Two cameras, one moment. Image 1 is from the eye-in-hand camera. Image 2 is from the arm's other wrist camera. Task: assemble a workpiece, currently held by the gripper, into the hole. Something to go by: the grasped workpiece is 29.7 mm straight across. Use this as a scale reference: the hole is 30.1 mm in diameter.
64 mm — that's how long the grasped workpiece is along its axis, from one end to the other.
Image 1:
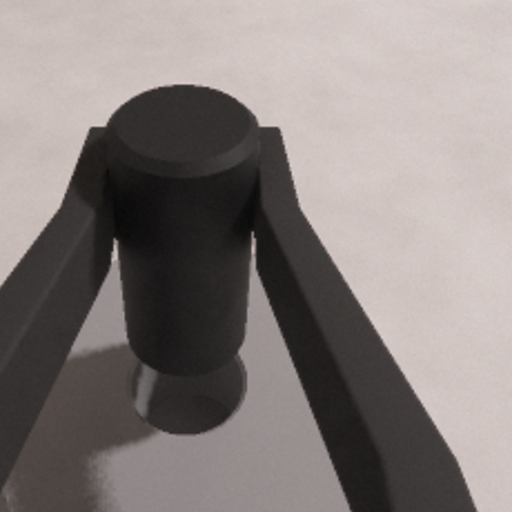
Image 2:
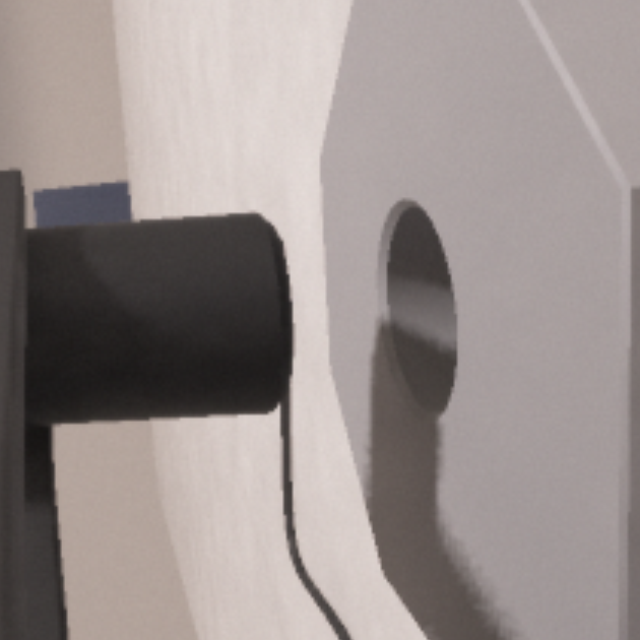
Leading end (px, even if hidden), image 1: (186, 330)
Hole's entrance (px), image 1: (186, 380)
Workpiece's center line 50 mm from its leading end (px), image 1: (183, 175)
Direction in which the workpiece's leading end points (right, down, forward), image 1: [-0.02, 0.77, 0.64]
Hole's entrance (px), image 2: (412, 310)
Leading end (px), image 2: (275, 311)
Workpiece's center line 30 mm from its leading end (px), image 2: (72, 324)
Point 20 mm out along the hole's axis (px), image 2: (272, 323)
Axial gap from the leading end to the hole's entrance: 19.2 mm
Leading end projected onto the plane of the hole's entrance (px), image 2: (408, 299)
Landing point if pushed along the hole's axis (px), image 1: (188, 373)

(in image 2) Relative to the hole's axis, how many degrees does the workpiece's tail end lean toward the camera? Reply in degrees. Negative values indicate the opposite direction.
-0.4

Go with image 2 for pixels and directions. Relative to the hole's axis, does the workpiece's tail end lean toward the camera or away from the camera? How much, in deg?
Away, 0.4°

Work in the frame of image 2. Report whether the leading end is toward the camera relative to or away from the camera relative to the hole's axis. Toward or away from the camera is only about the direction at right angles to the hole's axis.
Away

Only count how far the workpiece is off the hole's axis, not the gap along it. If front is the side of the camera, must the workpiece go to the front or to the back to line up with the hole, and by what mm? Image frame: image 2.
To the front, 1.2 mm.

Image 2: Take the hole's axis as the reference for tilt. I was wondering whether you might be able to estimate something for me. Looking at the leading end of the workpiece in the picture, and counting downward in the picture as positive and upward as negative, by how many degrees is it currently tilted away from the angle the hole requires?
+1.8°

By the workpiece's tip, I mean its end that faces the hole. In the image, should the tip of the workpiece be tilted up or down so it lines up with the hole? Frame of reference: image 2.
up

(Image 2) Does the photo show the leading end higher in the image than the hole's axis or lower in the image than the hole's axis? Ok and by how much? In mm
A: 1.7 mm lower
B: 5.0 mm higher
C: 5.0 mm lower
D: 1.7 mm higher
D
